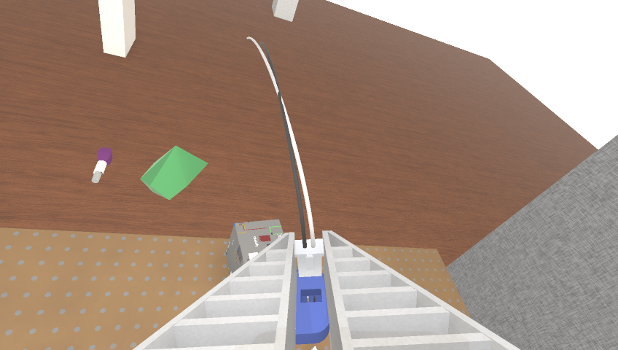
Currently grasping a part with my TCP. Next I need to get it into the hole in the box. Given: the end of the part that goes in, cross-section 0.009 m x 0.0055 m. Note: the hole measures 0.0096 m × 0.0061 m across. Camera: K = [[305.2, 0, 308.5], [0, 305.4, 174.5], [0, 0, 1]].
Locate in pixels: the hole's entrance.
x=311, y=295

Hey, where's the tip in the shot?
x=310, y=270

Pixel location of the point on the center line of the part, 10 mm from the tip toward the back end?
x=309, y=257

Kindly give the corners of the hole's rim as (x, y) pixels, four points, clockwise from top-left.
x=300, y=289, x=321, y=288, x=321, y=301, x=300, y=302

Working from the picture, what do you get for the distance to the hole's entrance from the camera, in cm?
15.1 cm

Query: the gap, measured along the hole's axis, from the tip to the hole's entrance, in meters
0.0241

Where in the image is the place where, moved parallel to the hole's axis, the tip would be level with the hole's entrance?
x=311, y=295

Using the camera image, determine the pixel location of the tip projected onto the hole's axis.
x=309, y=270

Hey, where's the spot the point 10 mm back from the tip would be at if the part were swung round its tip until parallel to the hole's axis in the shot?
x=309, y=257

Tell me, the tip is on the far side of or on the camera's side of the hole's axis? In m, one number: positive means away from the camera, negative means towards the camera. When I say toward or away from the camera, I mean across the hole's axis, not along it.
0.0000

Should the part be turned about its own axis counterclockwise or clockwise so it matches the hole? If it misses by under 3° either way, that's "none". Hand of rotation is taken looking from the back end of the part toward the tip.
none

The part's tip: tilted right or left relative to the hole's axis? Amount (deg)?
0°
